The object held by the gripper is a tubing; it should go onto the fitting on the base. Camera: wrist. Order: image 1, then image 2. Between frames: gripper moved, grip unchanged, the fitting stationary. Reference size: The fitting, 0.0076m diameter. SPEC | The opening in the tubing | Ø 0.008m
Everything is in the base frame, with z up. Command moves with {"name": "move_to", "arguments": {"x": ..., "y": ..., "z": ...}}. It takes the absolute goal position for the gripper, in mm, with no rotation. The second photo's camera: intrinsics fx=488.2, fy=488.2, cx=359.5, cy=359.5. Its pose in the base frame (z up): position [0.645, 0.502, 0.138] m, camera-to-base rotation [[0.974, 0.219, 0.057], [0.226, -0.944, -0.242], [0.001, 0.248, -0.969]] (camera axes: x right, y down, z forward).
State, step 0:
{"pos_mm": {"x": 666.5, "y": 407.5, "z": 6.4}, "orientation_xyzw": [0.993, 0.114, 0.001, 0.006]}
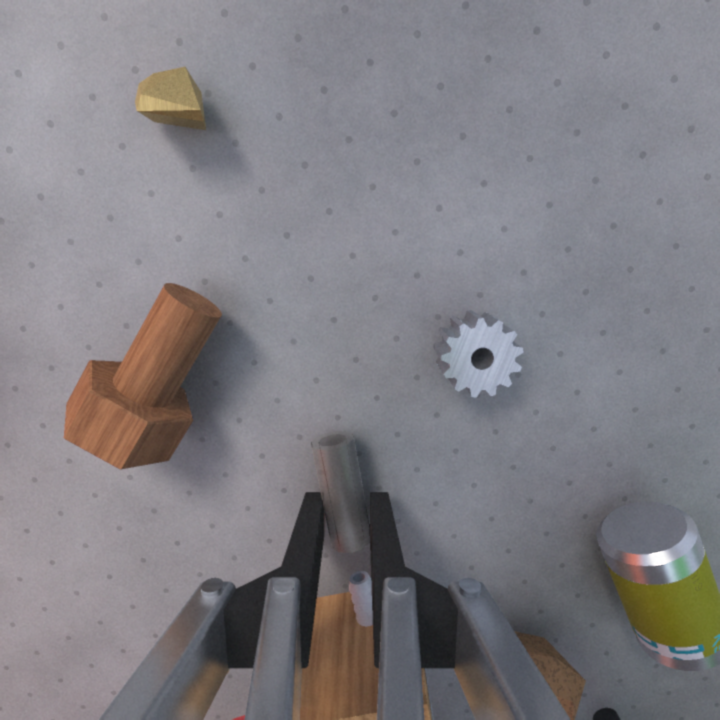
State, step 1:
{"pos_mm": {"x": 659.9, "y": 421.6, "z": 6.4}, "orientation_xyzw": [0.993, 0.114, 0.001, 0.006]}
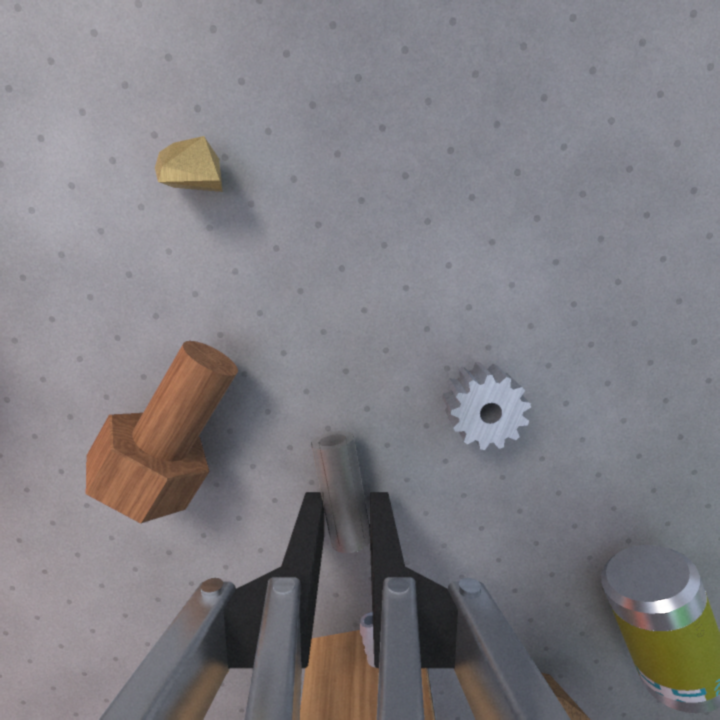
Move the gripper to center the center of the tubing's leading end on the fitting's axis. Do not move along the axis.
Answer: {"name": "move_to", "arguments": {"x": 660.1, "y": 421.7, "z": 10.6}}

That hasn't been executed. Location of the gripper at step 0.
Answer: {"x": 666.5, "y": 407.5, "z": 6.4}
